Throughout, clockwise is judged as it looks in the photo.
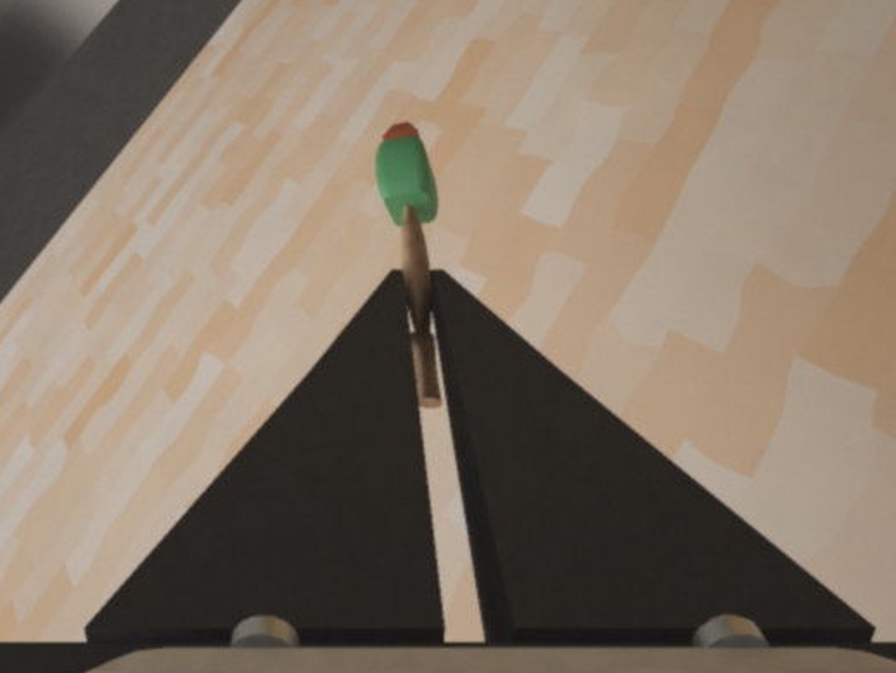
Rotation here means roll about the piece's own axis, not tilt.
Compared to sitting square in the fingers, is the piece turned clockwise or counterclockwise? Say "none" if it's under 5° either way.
Counterclockwise
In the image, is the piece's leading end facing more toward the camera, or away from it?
Away
